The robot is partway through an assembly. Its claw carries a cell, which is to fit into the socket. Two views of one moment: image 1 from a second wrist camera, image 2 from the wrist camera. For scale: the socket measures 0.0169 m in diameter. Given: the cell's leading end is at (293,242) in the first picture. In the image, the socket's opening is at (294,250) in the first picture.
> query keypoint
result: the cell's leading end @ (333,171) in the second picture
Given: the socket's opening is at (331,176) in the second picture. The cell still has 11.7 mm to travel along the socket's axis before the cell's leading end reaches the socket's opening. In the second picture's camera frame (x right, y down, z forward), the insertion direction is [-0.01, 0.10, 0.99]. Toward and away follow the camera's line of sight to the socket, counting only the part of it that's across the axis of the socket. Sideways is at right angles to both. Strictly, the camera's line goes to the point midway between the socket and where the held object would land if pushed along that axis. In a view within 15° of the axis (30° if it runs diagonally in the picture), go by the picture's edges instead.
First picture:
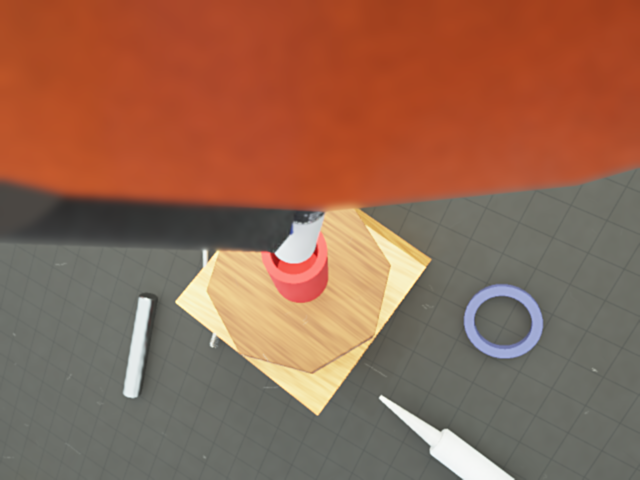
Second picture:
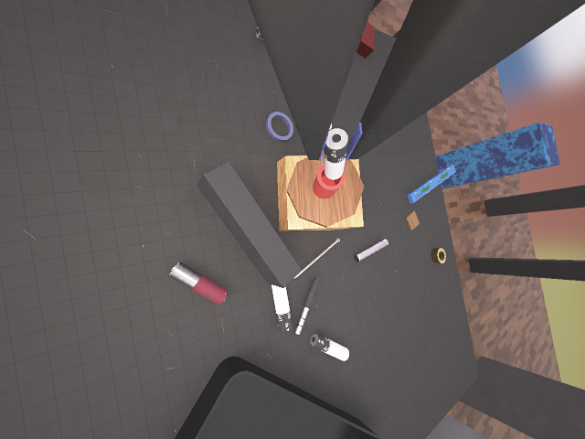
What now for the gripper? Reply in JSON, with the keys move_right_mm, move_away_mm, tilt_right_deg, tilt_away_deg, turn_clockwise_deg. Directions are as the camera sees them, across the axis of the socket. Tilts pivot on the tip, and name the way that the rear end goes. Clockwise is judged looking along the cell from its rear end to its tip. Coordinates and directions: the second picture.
{"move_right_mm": 0.5, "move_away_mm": -0.7, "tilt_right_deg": 9, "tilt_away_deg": 2, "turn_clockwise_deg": 0}

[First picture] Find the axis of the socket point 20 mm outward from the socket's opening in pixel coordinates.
(289,233)

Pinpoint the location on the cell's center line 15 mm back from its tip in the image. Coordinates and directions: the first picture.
(296,224)

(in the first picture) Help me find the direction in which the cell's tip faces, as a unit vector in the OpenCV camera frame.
[-0.10, 0.34, 0.94]

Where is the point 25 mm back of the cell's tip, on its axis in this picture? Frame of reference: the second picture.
(334,157)

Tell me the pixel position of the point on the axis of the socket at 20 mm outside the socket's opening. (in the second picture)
(335,168)

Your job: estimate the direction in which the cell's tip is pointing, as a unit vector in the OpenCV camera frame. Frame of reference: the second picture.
[0.14, 0.16, 0.98]

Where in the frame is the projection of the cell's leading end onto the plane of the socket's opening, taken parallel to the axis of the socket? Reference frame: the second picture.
(331,175)

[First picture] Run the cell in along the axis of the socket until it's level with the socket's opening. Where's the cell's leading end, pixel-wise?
(296,252)
